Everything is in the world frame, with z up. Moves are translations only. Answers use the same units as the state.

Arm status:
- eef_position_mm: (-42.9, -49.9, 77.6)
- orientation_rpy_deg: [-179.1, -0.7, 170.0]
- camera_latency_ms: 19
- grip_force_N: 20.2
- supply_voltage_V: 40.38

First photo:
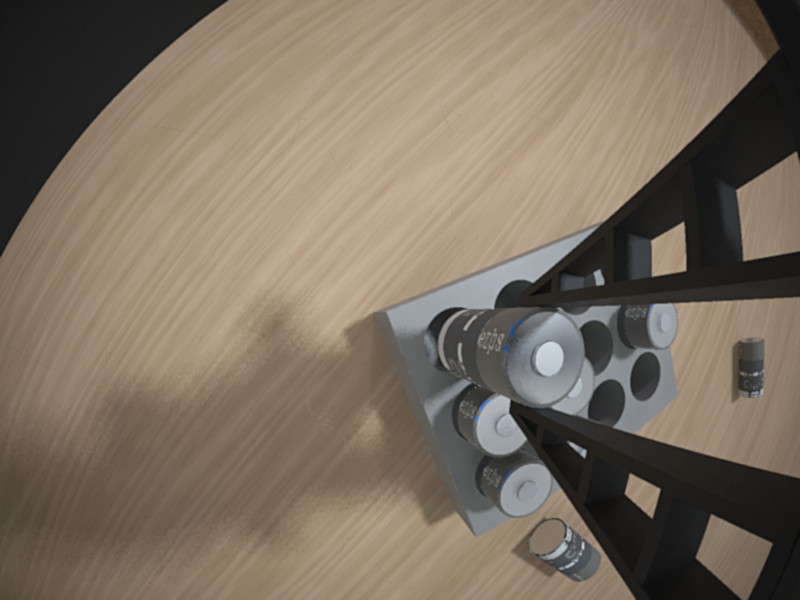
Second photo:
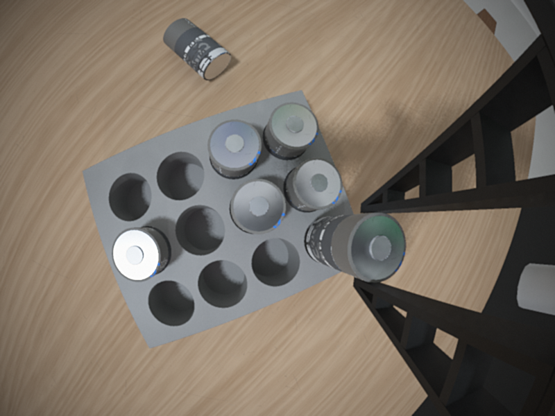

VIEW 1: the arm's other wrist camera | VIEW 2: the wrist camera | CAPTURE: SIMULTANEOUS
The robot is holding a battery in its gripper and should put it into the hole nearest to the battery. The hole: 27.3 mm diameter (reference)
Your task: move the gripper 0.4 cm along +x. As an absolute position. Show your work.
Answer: Now at (-42.9, -49.9, 77.6)
Move by (4.0, 0.0, 0.0)
x: -42.9 + 4.0 = -38.9
y: -49.9 + 0.0 = -49.9
z: 77.6 + 0.0 = 77.6
So: (-38.9, -49.9, 77.6)
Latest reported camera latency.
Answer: 19 ms
